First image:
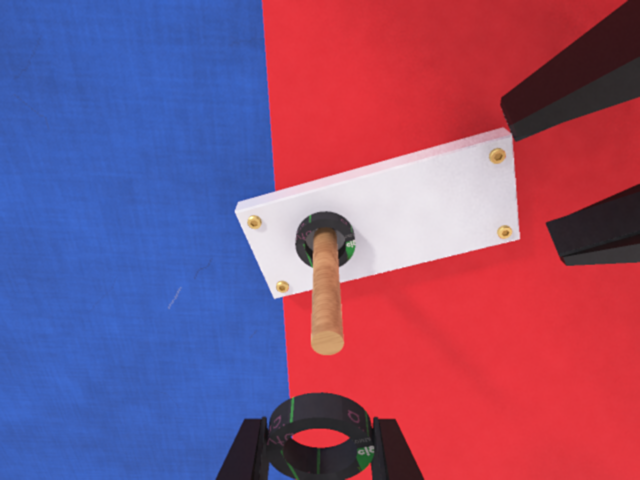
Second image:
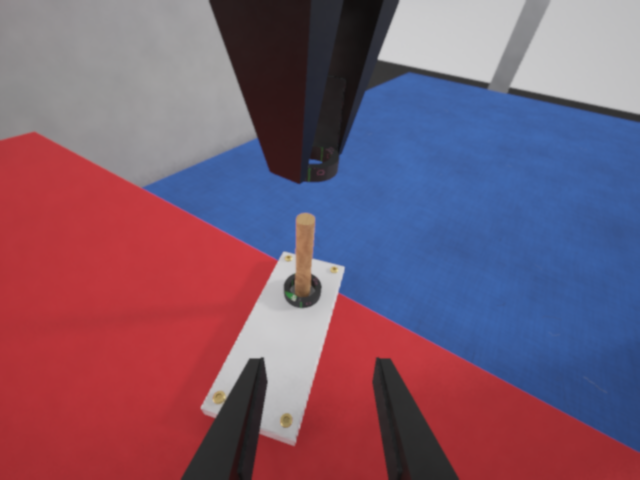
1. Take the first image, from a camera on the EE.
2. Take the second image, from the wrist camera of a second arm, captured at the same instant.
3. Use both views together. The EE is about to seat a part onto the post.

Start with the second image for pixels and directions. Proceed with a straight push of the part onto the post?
Yes. It's lined up and straight, so guide it straight on.
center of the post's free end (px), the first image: (327, 343)
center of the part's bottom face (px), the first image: (320, 425)
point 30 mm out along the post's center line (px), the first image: (329, 453)
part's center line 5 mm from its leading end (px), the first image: (319, 448)
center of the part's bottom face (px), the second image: (310, 168)
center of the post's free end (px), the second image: (305, 218)
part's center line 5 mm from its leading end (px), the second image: (311, 156)
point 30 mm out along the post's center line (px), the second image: (308, 155)
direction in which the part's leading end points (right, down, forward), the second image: [-0.07, 0.74, 0.67]
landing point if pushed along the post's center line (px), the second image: (308, 216)
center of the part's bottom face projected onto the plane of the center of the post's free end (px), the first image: (320, 343)
